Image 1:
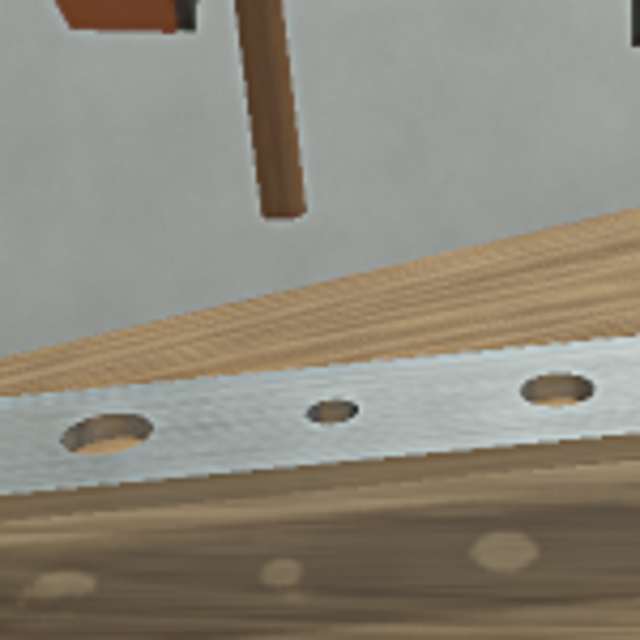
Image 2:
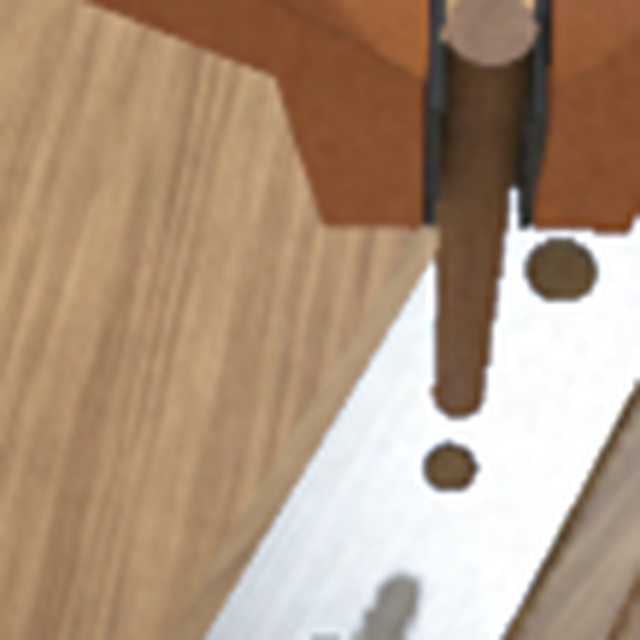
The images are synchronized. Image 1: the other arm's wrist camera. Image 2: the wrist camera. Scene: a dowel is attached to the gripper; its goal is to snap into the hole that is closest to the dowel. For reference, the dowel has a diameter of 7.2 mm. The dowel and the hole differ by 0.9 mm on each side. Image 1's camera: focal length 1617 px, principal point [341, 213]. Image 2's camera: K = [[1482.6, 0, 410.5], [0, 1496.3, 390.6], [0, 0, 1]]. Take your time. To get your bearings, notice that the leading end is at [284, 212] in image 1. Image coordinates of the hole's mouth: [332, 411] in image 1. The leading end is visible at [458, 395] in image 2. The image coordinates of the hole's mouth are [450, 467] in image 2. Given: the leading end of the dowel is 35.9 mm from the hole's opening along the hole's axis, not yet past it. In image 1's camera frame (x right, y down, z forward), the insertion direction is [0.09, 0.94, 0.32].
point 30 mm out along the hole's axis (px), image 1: [314, 240]
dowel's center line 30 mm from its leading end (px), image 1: [261, 24]
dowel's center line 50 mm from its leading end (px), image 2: [477, 177]
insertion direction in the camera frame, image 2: [0.00, 0.42, 0.91]
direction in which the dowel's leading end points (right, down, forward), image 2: [-0.01, 0.40, 0.92]
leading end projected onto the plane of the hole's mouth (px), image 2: [451, 498]
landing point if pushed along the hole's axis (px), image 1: [306, 420]
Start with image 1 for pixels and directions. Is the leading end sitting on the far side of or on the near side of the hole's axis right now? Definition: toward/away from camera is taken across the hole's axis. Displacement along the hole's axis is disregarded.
near side
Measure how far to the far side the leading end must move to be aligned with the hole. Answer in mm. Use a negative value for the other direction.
2.2
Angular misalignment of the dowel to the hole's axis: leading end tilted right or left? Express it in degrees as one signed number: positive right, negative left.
1
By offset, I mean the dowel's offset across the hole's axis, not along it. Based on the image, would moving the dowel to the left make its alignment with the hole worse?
Yes
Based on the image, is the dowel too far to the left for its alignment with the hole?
Yes
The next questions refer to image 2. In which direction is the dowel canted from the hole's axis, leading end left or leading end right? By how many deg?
0 degrees
